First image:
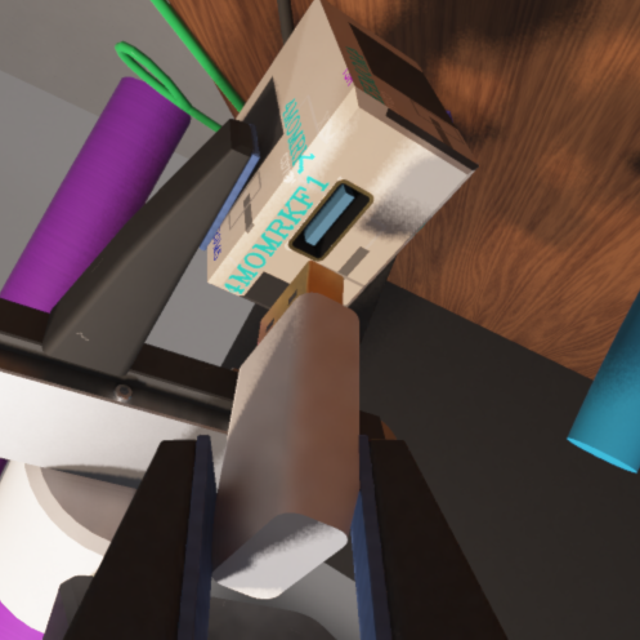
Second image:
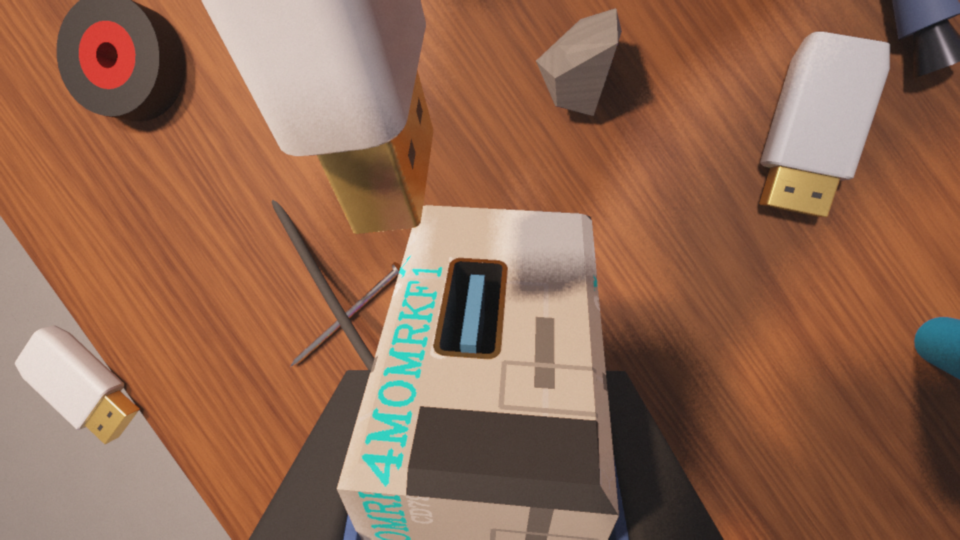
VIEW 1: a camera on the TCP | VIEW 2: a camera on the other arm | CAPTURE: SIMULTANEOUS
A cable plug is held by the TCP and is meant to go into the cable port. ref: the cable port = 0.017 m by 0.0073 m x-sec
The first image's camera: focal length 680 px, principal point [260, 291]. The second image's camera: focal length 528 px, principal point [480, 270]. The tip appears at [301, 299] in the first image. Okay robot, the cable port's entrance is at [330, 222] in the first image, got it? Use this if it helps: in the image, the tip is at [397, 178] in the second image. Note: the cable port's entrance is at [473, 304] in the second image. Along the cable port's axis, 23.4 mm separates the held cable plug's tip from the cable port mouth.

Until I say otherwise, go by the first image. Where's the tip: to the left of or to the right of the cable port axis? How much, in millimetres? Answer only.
Left, 8 mm
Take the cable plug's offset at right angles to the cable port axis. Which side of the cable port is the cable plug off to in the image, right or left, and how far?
Left, 8 mm
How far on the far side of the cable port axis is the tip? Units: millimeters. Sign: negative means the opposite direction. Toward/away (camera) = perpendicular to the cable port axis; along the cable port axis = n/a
-2
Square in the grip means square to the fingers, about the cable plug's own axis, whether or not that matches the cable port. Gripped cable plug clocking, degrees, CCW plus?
-30°
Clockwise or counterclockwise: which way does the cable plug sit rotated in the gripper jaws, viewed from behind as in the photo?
Clockwise
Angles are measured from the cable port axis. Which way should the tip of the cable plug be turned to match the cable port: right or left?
Left
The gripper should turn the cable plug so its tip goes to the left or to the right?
So the tip goes to the left.
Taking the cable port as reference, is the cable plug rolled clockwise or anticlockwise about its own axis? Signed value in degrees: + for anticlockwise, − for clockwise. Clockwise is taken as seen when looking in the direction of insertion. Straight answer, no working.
4
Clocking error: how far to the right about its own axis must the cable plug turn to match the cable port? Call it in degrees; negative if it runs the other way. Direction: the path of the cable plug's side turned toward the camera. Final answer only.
4
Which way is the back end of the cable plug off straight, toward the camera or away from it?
Toward the camera, by 3°.
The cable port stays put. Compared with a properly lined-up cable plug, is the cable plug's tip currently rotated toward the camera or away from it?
The tip is rotated 3° away from the camera.
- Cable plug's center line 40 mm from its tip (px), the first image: [280, 509]
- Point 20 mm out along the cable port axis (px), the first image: [346, 288]
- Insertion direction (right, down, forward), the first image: [-0.06, -0.65, 0.76]
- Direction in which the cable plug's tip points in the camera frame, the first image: [0.11, -0.63, 0.77]
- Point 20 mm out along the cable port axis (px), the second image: [470, 186]
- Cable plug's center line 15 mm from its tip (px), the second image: [347, 38]
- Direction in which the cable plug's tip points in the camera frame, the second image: [0.16, 0.66, 0.74]
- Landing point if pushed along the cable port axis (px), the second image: [416, 321]
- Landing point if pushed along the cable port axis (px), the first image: [288, 220]
